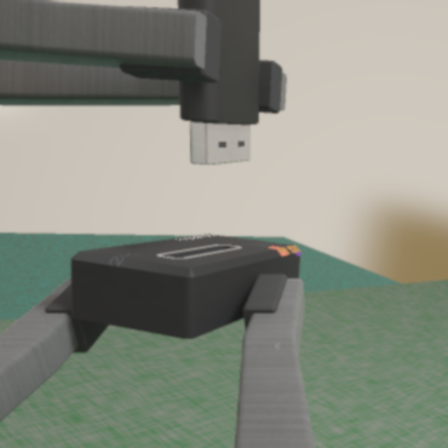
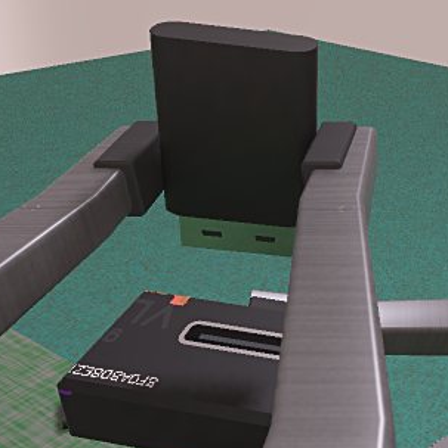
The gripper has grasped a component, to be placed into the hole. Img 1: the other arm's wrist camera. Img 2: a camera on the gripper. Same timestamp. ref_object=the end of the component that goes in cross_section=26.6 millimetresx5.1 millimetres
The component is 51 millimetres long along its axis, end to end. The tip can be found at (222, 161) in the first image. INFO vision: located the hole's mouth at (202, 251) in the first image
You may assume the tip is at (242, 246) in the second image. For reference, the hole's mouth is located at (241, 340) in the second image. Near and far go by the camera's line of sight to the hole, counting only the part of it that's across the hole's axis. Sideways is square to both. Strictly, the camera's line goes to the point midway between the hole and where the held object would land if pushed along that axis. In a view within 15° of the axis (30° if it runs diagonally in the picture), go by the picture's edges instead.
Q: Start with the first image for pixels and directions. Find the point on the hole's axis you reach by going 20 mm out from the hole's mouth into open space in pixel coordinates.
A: (204, 173)
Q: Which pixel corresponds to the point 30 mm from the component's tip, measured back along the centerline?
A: (222, 34)
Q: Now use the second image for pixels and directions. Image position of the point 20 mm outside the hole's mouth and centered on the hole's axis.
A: (233, 271)
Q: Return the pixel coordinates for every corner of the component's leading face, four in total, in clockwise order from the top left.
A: (187, 233), (304, 245), (298, 258), (179, 246)
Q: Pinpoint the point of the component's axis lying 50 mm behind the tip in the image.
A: (235, 40)
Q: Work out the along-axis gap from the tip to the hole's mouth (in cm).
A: 2.34 cm
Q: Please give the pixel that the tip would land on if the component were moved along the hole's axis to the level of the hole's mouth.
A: (251, 325)
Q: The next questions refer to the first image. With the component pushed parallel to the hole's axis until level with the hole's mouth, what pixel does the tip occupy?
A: (219, 253)
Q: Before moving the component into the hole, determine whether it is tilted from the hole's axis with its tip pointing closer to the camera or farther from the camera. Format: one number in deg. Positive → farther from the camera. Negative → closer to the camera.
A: 3
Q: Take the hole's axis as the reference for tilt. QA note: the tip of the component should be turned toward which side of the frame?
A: Left
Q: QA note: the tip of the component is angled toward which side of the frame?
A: Right
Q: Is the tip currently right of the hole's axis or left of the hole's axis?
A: Right
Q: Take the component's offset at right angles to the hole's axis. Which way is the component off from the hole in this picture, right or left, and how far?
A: Right, 4.2 mm
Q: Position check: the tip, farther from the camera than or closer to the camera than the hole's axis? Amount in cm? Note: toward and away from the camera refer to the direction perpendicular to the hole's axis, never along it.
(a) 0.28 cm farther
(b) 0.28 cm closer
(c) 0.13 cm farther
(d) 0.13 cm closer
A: b
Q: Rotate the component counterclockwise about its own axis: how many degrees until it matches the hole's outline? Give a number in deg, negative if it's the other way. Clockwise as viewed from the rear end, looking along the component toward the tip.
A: -9
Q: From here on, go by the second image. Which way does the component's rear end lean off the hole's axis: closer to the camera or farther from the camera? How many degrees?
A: Closer, 2°
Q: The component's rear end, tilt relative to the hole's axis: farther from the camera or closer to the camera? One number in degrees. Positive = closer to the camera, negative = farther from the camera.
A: 2
